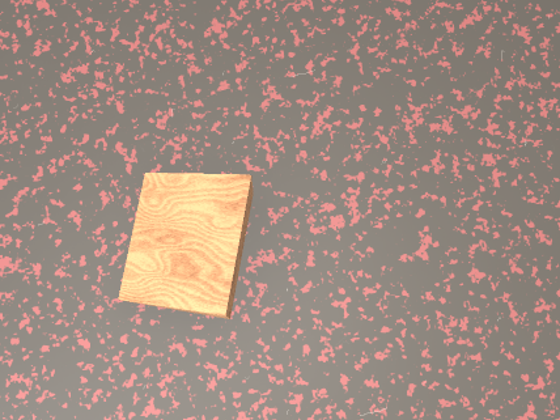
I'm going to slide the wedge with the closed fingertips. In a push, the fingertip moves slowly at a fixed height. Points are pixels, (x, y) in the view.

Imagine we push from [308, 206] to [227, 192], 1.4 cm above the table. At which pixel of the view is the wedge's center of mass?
[199, 244]

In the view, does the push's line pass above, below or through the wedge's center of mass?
Above it

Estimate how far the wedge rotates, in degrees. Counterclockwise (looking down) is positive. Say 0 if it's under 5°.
22
